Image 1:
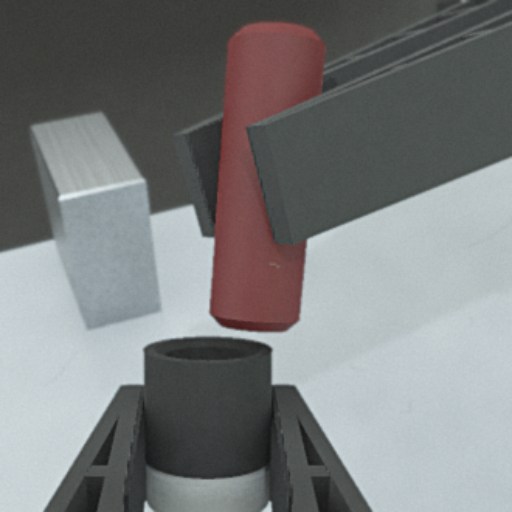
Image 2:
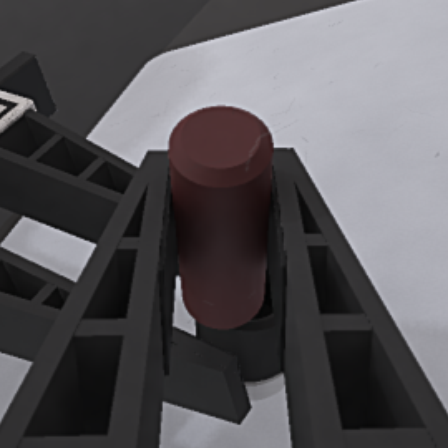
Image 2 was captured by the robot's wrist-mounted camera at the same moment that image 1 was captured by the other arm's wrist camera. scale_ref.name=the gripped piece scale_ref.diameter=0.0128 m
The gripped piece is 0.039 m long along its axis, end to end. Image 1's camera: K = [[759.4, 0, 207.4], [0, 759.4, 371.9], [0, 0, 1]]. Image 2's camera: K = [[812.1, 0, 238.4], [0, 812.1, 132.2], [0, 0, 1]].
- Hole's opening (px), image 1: (207, 348)
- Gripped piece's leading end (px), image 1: (253, 327)
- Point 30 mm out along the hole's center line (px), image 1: (207, 128)
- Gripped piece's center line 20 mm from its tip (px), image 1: (265, 181)
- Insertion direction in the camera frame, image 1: [0.00, 0.97, 0.24]
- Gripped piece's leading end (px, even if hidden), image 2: (223, 296)
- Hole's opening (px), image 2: (249, 281)
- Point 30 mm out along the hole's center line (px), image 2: (251, 154)
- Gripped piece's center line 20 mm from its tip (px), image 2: (222, 225)
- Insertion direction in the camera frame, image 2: [0.00, 0.71, 0.70]
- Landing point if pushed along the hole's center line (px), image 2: (223, 307)
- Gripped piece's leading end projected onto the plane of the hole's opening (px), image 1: (253, 349)

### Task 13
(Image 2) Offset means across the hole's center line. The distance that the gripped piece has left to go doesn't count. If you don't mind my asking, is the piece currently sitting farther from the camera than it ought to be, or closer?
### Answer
closer

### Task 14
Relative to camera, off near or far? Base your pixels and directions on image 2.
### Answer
Near

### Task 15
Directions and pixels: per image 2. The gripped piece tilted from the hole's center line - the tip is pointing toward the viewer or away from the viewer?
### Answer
Away

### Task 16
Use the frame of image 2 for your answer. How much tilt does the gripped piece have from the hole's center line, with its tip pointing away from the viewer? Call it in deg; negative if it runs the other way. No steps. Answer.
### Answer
+5

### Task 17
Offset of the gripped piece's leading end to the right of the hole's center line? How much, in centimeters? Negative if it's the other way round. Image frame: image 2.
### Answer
-0.4

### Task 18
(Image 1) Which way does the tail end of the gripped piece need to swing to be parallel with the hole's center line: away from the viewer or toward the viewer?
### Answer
Toward

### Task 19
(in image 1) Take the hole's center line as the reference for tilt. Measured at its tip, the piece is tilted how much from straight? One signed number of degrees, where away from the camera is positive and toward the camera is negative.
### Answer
-3°

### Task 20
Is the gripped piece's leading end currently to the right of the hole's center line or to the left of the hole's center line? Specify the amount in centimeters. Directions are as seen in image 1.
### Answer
0.6 cm right
